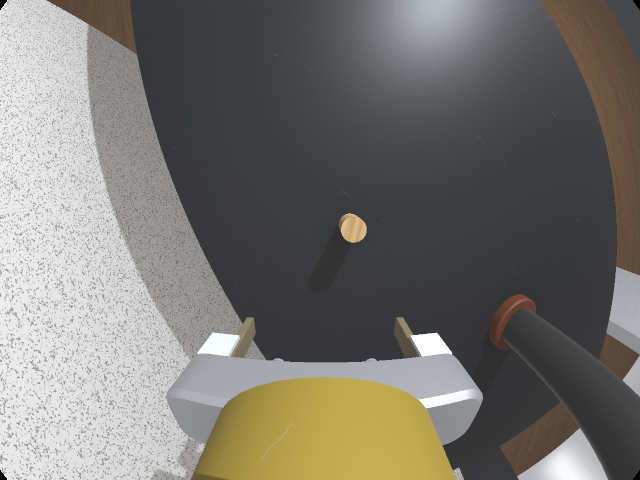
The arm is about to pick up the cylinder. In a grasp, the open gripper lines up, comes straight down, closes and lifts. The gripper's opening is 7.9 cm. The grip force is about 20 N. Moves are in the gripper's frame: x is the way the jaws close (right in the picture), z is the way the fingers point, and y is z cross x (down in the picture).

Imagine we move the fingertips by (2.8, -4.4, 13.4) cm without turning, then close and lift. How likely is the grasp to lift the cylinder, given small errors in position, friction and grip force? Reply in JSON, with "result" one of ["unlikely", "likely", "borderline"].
{"result": "likely"}

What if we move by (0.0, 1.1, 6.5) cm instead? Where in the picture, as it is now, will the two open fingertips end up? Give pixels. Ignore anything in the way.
(277, 297) and (372, 297)

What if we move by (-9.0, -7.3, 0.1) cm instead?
(122, 204) and (227, 195)
